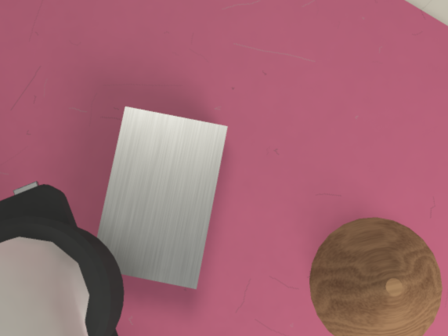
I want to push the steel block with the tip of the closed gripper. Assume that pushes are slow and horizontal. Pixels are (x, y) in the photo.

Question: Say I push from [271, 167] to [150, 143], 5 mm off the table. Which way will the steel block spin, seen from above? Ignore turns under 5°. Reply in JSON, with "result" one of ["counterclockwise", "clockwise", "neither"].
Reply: {"result": "counterclockwise"}
